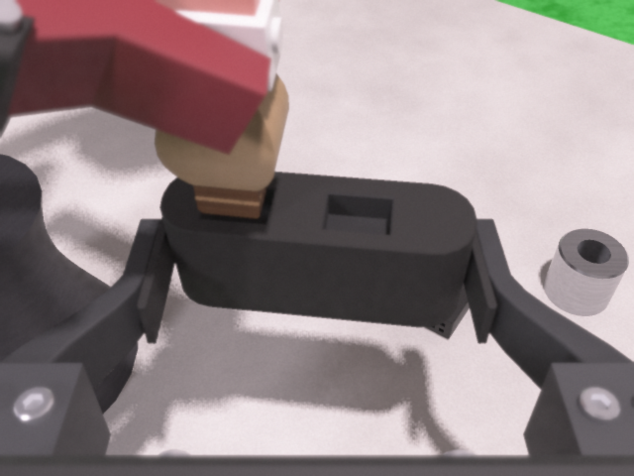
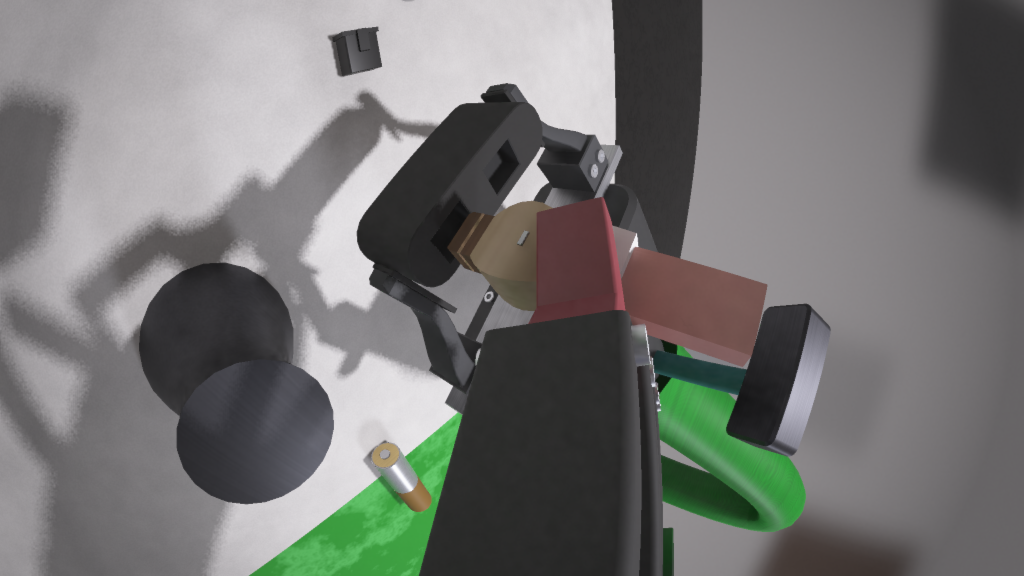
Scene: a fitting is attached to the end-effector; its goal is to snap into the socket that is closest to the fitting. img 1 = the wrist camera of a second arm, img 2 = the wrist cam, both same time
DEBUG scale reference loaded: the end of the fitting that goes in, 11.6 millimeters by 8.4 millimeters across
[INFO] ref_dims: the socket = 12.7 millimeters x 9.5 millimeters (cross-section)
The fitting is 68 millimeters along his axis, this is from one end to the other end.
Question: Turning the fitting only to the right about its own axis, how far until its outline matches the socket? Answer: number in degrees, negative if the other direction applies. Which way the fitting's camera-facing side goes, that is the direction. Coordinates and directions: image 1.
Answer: -0.6

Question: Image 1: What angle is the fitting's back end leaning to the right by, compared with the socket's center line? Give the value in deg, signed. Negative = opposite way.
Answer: 1.5

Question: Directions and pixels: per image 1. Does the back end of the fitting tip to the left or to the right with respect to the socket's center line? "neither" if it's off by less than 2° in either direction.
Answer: neither

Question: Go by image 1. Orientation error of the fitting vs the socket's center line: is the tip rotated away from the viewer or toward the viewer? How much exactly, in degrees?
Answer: away, 2.1°

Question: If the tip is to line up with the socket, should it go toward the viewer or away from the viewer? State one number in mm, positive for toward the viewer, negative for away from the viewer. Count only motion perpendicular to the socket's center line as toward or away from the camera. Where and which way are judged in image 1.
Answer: -1.7

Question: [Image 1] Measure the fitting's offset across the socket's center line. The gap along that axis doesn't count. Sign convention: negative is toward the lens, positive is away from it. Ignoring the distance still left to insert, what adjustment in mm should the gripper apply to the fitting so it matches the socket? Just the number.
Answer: 1.7

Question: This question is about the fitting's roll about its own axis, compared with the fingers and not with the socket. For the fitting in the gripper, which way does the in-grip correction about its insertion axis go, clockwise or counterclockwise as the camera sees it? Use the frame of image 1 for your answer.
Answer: counterclockwise

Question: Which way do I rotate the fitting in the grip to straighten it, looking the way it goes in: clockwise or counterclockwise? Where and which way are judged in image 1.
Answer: counterclockwise
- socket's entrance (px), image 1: (238, 203)
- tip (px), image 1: (233, 201)
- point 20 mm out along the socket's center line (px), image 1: (226, 120)
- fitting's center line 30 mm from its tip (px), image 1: (218, 67)
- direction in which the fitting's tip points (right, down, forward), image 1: [-0.02, 0.64, 0.77]
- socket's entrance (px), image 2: (455, 231)
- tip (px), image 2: (465, 239)
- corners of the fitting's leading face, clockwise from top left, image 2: (469, 214), (481, 231), (461, 263), (447, 247)
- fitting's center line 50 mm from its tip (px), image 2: (666, 297)
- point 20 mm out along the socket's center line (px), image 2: (519, 250)
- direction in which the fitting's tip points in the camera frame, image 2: [-0.82, -0.28, 0.50]
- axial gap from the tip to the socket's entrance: 2.4 mm
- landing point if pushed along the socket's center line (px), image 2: (458, 237)
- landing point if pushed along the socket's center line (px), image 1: (235, 209)

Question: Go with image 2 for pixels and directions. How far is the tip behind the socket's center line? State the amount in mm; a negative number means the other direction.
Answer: 1.6

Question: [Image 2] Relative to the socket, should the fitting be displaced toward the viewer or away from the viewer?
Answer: Toward the viewer
